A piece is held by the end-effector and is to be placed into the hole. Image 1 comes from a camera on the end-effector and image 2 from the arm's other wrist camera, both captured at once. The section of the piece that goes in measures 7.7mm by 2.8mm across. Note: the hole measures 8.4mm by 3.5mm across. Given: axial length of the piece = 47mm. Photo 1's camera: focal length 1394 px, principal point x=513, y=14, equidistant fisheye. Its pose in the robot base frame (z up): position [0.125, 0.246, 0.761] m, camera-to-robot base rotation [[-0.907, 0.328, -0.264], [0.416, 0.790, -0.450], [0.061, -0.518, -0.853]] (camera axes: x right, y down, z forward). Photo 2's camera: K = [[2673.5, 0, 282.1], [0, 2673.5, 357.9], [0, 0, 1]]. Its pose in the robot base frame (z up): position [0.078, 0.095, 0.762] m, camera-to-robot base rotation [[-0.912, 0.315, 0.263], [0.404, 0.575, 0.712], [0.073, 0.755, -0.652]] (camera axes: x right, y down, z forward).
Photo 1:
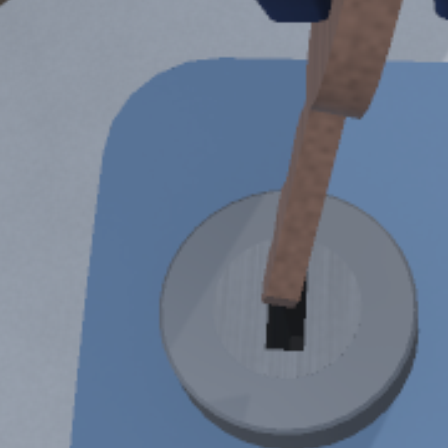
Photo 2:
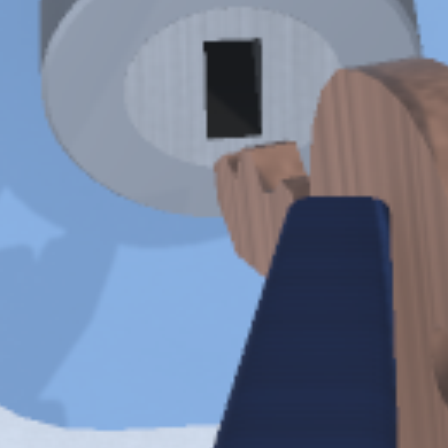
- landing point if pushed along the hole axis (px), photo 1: x=284, y=320
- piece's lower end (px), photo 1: x=277, y=296
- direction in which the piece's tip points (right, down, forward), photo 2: [-0.29, -0.26, 0.92]
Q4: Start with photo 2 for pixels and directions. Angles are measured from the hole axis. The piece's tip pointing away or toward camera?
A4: away
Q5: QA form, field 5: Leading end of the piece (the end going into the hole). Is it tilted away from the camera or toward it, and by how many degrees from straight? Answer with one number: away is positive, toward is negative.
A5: 32°
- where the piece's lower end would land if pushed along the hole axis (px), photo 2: x=231, y=105
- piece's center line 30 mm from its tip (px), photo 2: x=399, y=298
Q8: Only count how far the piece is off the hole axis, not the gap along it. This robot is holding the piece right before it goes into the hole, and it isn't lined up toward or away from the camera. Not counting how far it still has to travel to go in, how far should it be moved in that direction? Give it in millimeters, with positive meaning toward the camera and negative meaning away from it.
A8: +1.3 mm
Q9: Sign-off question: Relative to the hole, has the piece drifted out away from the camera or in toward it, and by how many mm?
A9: Out away from the camera, 1.3 mm
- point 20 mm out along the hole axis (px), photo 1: x=264, y=222
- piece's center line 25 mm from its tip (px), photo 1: x=338, y=48
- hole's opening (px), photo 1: x=286, y=306
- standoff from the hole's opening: 0.65 cm
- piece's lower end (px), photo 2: x=237, y=178
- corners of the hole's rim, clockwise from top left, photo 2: x=203, y=40, x=261, y=37, x=261, y=136, x=206, y=139
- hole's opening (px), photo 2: x=233, y=89
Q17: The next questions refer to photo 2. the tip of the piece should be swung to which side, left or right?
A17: right
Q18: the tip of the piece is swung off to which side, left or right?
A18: left
